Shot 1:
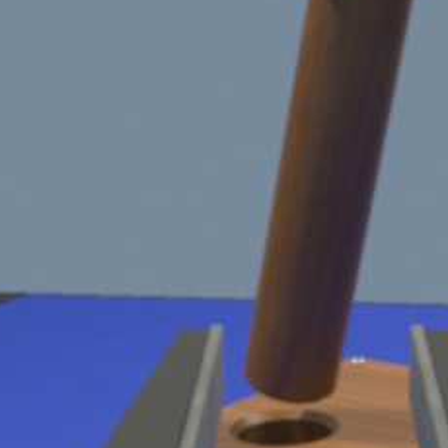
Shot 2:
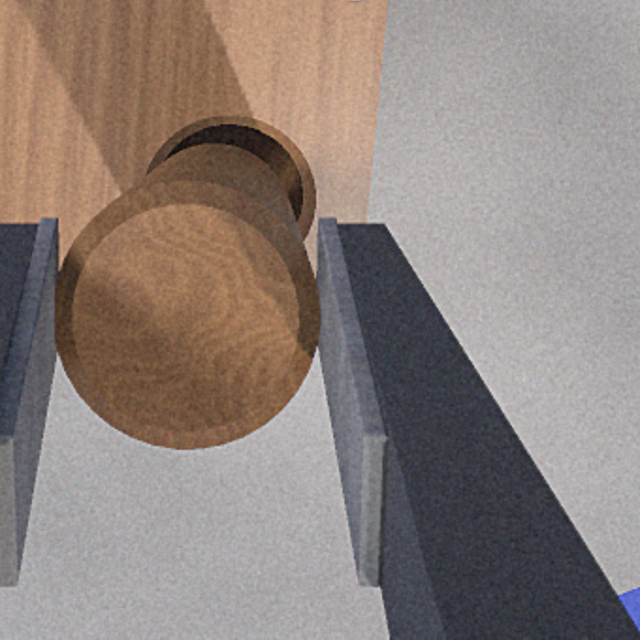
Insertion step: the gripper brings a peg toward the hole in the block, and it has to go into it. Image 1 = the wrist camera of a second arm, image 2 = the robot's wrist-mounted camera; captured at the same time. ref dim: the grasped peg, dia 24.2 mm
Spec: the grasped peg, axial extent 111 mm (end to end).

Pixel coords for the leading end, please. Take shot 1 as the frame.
(288, 386)
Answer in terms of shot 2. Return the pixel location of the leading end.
(214, 220)
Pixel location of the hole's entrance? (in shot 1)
(284, 426)
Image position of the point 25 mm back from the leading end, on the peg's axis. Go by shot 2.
(210, 234)
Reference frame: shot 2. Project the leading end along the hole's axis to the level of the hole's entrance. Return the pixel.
(214, 201)
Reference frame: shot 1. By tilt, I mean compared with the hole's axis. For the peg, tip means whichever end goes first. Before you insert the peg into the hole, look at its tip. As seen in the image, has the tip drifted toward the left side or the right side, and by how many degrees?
The left side, 11.8 degrees
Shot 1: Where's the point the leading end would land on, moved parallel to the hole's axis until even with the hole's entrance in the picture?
(289, 424)
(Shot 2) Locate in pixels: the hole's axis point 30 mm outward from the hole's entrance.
(232, 261)
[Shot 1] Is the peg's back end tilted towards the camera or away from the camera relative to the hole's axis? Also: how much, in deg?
6.7° towards
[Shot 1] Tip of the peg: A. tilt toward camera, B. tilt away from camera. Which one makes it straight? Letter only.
A
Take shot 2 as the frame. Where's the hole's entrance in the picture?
(228, 200)
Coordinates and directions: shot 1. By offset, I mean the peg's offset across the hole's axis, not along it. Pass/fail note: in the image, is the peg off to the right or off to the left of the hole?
Off to the right
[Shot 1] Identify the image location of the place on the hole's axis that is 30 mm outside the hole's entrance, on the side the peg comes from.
(280, 312)
